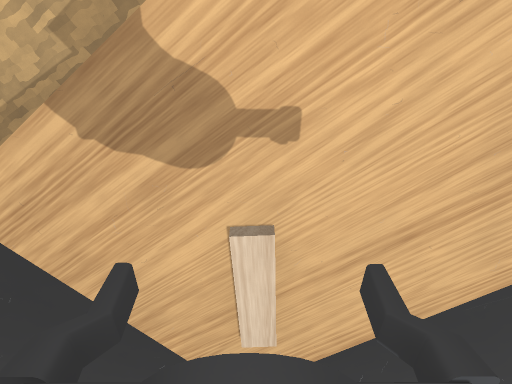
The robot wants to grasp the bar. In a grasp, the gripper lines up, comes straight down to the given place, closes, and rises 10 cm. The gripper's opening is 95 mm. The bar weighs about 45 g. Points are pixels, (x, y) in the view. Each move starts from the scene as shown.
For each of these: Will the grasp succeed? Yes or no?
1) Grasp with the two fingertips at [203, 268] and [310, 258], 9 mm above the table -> Yes
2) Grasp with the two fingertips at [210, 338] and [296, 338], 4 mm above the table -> Yes
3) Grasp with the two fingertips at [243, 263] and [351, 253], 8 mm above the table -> No
